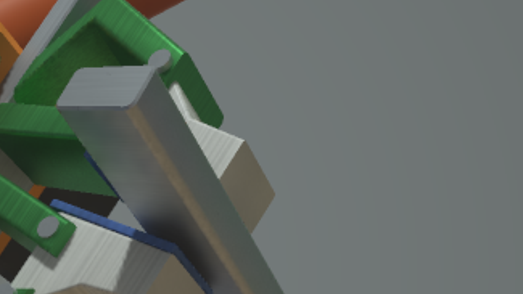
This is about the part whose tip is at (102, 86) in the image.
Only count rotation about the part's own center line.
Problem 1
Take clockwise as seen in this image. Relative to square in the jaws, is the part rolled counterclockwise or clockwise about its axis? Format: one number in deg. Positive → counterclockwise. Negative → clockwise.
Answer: 9
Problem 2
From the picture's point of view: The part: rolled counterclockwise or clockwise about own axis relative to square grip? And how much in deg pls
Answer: Counterclockwise, 9°
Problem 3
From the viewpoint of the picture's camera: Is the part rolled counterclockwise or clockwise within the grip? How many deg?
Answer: Counterclockwise, 9°
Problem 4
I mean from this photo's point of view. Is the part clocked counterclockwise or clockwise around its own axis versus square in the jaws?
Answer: Counterclockwise
